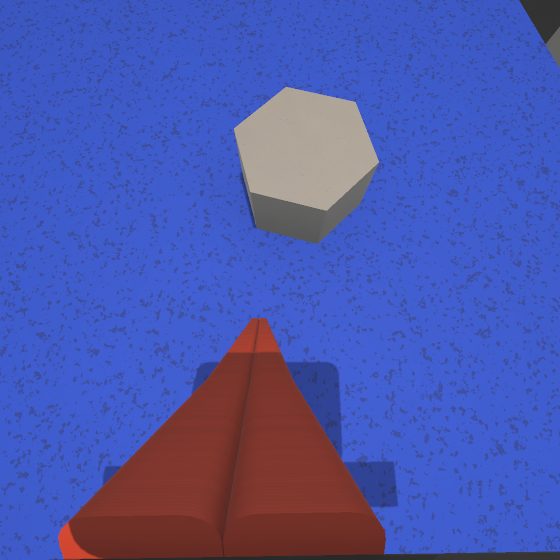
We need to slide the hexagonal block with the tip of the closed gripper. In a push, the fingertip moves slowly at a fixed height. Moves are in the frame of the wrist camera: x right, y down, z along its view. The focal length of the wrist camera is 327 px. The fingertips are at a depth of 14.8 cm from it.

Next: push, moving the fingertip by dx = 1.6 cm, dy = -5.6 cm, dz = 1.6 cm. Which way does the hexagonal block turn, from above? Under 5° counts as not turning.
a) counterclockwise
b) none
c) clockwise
b

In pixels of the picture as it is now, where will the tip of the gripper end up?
(293, 210)

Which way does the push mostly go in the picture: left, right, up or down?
up

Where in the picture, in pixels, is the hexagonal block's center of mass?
(302, 169)

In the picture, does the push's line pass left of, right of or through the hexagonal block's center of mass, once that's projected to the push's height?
Through it
